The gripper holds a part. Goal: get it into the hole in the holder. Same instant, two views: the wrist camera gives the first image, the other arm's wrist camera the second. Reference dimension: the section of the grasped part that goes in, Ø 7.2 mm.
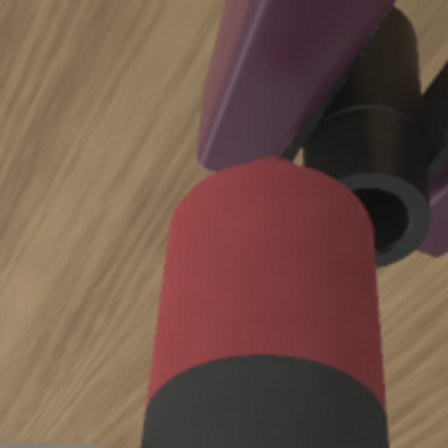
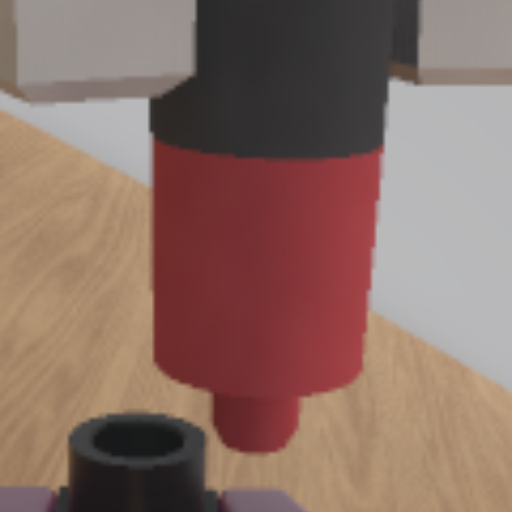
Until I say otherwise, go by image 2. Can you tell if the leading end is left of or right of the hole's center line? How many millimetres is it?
Right, 10 mm

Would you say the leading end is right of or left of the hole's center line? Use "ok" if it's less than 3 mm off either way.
Right
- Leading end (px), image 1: (272, 183)
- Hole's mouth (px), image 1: (366, 224)
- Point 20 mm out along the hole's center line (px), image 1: (372, 407)
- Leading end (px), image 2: (254, 440)
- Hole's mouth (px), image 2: (137, 438)
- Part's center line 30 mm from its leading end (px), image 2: (269, 76)
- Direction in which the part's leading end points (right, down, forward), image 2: [-0.01, 0.89, 0.46]
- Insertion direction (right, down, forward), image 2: [-0.01, 0.89, 0.46]
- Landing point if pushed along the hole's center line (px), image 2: (254, 442)
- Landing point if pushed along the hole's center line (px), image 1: (272, 181)
